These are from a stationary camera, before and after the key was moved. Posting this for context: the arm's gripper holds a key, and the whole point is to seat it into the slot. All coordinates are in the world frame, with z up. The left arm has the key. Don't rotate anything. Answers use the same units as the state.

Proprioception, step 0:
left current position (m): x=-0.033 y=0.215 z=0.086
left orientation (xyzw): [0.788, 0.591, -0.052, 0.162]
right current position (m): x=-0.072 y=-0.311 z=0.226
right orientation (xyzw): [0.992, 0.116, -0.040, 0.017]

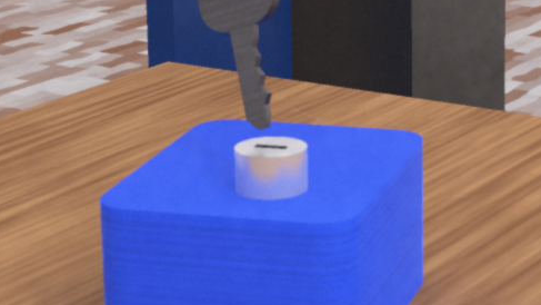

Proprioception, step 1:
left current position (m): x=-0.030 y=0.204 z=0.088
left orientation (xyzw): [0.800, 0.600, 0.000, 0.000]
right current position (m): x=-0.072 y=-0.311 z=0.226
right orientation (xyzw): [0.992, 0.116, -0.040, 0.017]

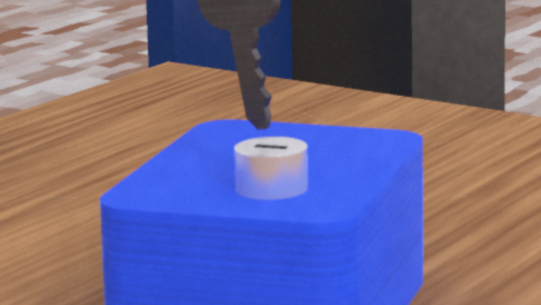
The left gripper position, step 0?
x=-0.033 y=0.215 z=0.086
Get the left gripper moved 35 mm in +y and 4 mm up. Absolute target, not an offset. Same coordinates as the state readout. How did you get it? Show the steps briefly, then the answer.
Now at x=-0.030 y=0.204 z=0.088
Move by x=0.000 y=0.035 z=0.004
x: -0.030 + 0.000 = -0.030
y: 0.204 + 0.035 = 0.239
z: 0.088 + 0.004 = 0.092
Answer: x=-0.030 y=0.239 z=0.092
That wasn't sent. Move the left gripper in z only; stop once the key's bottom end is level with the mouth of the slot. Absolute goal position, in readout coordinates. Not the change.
x=-0.030 y=0.204 z=0.085
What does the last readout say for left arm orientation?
[0.800, 0.600, 0.000, 0.000]
